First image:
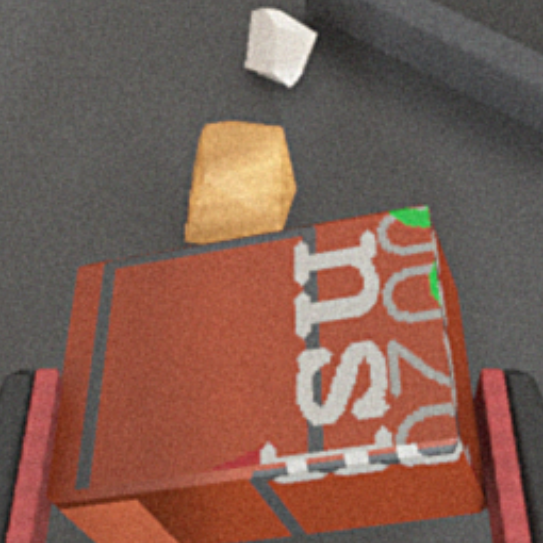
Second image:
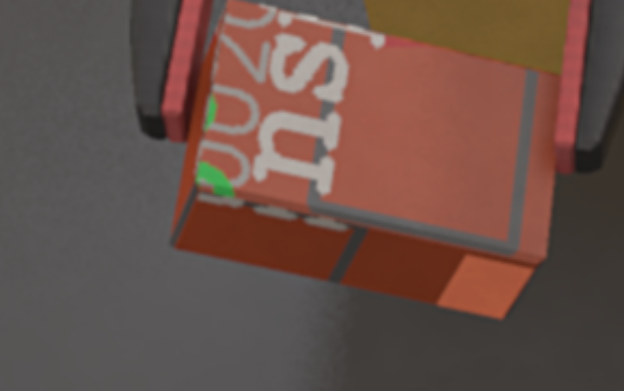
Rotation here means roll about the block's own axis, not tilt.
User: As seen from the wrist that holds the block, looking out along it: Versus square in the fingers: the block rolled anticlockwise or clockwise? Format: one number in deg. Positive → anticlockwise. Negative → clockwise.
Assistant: 17

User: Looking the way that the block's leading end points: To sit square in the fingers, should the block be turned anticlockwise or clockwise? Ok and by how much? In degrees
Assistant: 17 degrees clockwise

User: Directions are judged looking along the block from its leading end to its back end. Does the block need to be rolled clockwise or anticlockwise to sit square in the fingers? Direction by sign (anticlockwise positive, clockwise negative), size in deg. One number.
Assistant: 17

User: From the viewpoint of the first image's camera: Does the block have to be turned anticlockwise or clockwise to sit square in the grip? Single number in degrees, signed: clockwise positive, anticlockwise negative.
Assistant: 17

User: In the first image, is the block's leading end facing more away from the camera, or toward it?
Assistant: Away

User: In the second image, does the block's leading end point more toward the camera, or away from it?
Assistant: Toward
